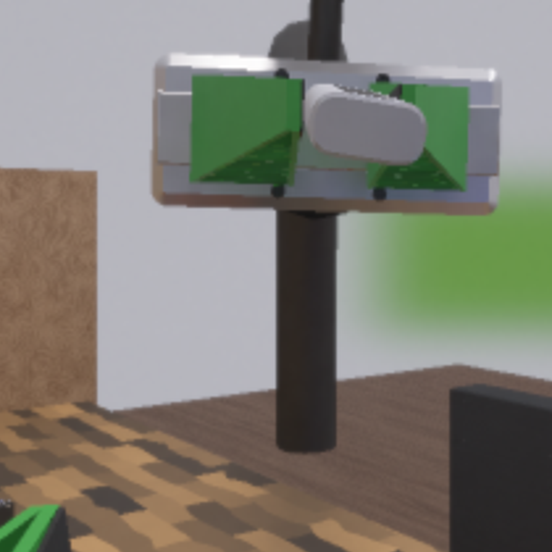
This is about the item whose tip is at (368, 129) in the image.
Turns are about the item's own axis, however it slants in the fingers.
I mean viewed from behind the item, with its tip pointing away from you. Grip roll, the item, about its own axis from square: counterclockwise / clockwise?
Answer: counterclockwise
